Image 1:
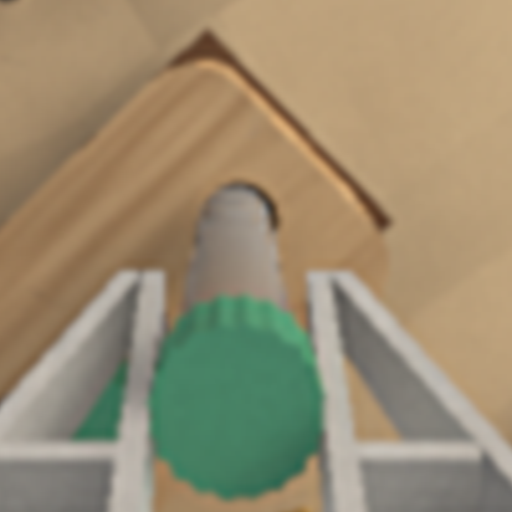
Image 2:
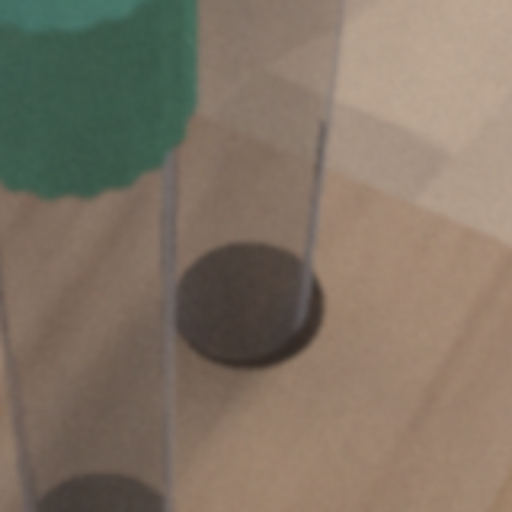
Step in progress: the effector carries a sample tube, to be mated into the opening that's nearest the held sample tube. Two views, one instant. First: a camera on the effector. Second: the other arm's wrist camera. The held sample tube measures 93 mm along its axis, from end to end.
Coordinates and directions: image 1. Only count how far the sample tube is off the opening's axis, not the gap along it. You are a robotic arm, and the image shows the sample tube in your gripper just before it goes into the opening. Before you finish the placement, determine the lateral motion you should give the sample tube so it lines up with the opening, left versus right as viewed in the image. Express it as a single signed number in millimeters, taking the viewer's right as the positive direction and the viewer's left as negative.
+0.7 mm
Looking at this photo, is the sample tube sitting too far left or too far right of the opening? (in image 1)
It's sitting too far left.
